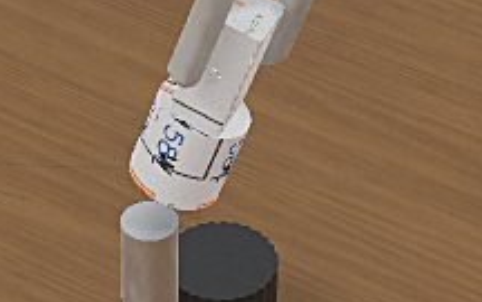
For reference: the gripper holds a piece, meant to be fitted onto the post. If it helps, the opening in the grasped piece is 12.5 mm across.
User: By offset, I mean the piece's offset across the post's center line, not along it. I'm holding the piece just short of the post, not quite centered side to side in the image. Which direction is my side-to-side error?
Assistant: Rightward.

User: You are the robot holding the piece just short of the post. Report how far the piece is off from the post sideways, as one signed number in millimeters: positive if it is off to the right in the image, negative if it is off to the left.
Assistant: +4.7 mm

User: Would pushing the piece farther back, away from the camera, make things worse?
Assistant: Yes

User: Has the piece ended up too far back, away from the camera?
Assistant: Yes

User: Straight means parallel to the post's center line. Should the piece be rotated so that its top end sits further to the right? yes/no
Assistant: no

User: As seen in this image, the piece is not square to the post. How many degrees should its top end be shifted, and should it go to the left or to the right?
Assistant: 19 degrees, to the left

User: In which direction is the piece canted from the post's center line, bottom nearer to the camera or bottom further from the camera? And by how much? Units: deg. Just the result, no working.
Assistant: Nearer, 3 degrees

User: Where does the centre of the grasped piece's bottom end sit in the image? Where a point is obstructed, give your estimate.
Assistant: [173, 179]

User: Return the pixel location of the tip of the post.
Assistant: [149, 220]

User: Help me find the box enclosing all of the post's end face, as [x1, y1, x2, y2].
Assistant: [120, 201, 178, 240]

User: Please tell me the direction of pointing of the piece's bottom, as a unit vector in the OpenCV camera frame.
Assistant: [-0.32, 0.65, 0.69]

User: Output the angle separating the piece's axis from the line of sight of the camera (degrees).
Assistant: 55 degrees

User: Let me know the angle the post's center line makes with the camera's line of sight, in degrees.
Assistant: 48 degrees

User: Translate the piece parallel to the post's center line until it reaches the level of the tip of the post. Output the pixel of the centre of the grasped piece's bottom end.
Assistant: [173, 206]

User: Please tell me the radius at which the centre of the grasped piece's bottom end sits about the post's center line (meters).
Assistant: 0.0064 m
